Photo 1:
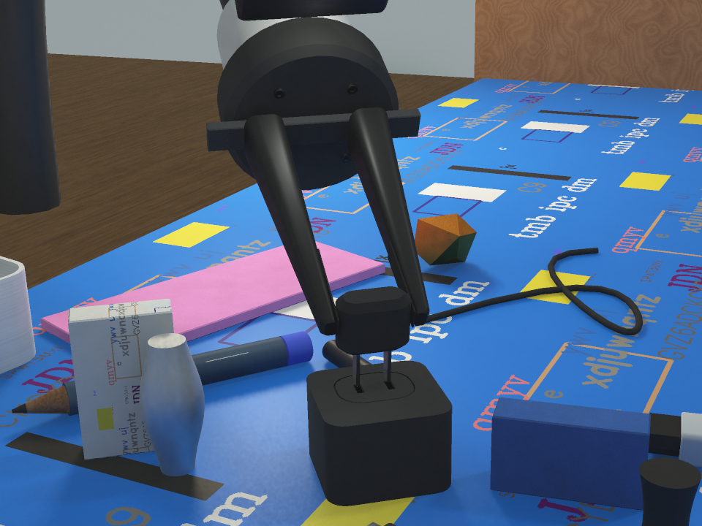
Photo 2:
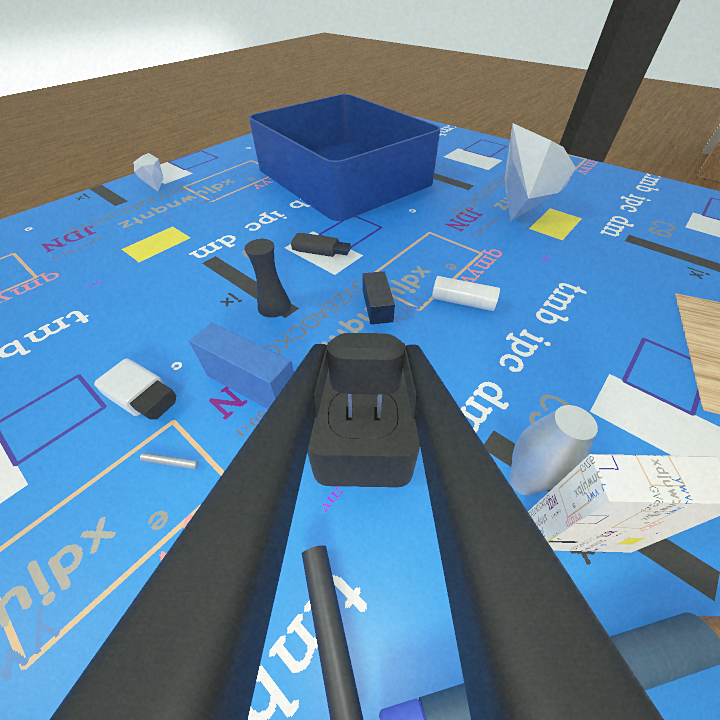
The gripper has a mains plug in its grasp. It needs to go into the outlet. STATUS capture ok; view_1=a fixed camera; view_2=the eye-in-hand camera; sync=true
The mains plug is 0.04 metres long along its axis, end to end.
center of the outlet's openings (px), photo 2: (363, 413)
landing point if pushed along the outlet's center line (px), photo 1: (371, 385)

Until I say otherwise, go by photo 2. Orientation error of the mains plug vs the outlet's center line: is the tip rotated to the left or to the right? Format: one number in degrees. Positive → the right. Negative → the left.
-1

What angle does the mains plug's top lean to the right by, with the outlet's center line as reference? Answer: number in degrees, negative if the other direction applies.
1
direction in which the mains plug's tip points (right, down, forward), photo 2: [-0.01, 0.77, 0.63]
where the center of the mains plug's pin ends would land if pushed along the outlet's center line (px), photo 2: (364, 415)

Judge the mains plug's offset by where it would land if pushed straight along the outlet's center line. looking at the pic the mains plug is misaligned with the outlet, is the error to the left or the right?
to the right
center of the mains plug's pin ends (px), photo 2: (364, 413)

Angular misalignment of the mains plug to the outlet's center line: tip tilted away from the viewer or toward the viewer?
toward
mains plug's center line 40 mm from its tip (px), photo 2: (366, 341)
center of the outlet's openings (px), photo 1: (374, 386)
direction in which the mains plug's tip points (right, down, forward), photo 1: [-0.01, 0.87, 0.50]
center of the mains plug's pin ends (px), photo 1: (371, 380)
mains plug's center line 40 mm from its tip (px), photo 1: (373, 295)
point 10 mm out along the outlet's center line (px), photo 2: (363, 400)
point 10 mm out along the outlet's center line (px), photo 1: (373, 364)
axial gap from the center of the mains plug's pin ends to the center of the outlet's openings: 2.3 mm

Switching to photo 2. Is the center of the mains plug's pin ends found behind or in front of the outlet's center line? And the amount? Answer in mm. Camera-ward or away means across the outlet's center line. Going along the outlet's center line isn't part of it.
in front, 1.5 mm

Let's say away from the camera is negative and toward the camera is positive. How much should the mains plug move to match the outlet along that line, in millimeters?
-1.5 mm
